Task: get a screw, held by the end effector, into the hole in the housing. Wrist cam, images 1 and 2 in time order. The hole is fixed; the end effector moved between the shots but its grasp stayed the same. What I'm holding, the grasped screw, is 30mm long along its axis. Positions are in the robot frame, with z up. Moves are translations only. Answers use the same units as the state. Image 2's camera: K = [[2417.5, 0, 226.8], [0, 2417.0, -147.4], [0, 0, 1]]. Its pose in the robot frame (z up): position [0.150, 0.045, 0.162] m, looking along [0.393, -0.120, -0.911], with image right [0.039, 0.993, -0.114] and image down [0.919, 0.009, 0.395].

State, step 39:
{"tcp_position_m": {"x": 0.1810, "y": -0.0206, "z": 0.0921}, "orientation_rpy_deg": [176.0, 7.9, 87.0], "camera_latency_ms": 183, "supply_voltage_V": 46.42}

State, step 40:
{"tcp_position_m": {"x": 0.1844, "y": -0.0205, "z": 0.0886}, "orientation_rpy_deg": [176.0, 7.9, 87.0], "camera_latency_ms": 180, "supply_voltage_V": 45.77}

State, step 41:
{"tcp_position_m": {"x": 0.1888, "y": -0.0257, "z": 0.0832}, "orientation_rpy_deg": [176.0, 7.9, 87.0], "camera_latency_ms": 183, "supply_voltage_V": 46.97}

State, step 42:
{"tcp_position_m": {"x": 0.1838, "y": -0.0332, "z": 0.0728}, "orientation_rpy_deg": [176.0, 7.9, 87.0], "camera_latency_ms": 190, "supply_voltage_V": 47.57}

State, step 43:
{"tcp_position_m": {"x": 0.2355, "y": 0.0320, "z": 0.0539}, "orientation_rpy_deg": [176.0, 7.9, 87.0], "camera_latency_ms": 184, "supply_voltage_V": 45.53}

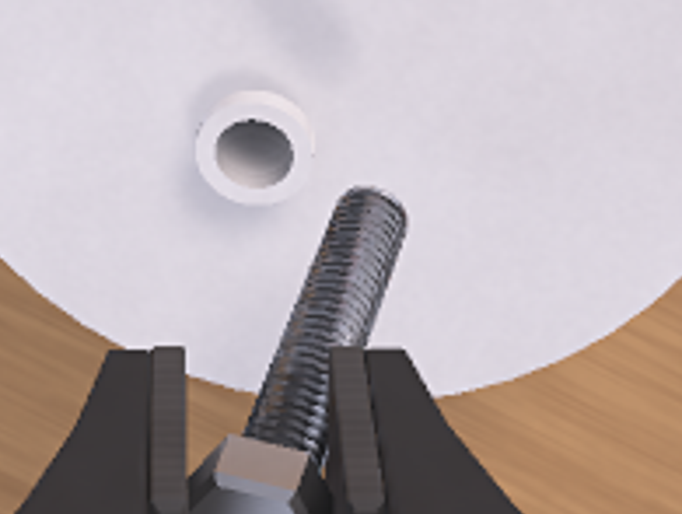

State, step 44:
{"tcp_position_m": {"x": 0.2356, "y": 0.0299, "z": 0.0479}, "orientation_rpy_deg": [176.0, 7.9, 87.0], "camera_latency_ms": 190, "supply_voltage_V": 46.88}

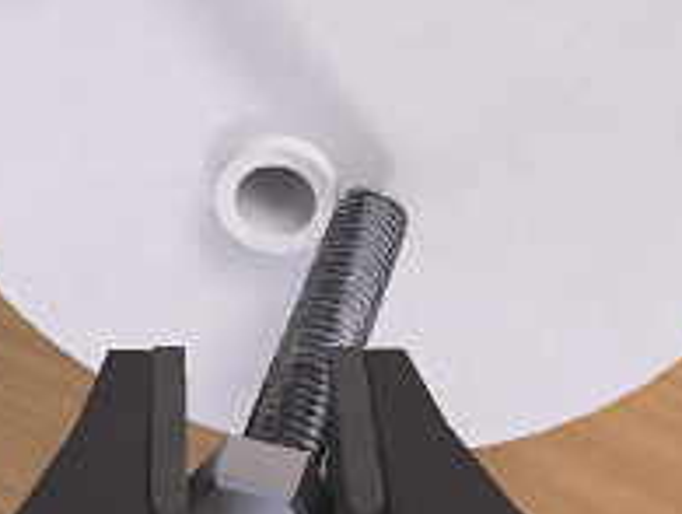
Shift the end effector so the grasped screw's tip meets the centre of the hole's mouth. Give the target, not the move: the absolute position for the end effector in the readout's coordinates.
{"x": 0.2350, "y": 0.0236, "z": 0.0473}
